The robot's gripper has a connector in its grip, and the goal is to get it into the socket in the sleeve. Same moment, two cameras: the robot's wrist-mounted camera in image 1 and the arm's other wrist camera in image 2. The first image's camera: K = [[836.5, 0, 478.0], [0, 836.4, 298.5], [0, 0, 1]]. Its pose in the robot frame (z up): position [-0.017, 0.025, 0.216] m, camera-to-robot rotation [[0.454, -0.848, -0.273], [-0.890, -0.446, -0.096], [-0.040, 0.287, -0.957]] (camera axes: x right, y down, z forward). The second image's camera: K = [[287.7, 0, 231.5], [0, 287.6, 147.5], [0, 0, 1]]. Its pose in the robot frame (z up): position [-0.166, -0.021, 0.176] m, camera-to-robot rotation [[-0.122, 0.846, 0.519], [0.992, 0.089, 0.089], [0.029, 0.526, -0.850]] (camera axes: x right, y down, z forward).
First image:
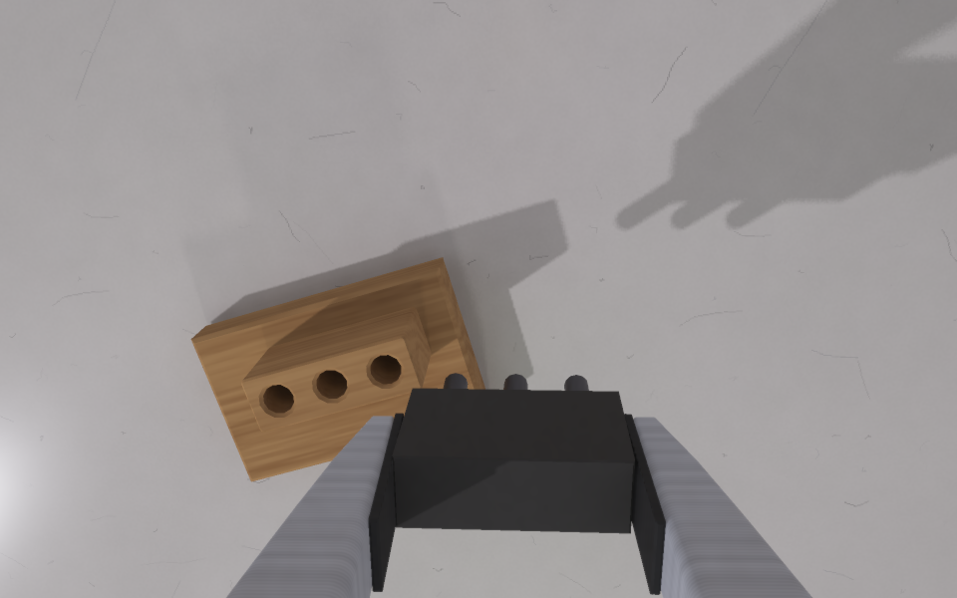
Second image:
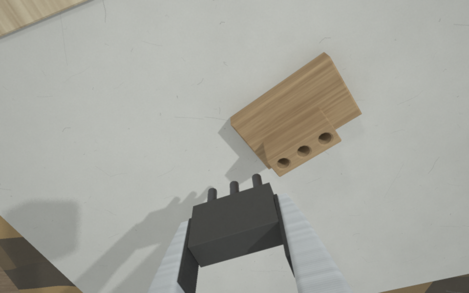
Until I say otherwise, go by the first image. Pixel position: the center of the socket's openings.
(331, 385)
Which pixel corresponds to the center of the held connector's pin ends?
(515, 384)
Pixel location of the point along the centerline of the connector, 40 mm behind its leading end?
(512, 495)
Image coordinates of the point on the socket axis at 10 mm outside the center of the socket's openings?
(320, 405)
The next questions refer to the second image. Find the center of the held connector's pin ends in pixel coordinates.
(234, 184)
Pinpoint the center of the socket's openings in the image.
(303, 152)
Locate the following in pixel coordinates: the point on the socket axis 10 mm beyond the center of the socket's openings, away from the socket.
(309, 163)
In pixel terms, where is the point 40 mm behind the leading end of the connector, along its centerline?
(237, 245)
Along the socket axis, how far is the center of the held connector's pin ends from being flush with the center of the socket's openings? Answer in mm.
5 mm
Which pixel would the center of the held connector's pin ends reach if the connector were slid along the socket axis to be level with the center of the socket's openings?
(233, 178)
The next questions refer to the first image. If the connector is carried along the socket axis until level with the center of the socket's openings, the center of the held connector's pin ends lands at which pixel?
(515, 375)
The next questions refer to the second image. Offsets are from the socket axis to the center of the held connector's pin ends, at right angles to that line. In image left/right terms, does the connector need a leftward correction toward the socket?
No
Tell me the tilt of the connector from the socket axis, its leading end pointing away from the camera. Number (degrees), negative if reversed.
3
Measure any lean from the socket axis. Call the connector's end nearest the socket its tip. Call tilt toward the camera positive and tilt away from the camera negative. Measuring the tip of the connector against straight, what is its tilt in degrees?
-3°
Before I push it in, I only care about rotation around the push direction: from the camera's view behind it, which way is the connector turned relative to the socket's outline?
Clockwise
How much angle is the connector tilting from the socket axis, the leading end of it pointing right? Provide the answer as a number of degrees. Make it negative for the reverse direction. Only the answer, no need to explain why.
-1
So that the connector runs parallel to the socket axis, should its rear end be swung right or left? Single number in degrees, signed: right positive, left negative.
-1
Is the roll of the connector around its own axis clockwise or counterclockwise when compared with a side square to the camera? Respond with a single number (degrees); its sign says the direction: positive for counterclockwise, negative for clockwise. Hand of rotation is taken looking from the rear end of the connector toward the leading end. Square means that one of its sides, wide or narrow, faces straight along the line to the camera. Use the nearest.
18
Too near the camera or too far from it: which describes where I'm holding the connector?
Too far from it.
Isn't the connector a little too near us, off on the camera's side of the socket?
No
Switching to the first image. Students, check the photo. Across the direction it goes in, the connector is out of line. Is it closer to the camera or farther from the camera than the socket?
Closer
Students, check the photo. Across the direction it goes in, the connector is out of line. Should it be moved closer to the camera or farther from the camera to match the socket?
Farther
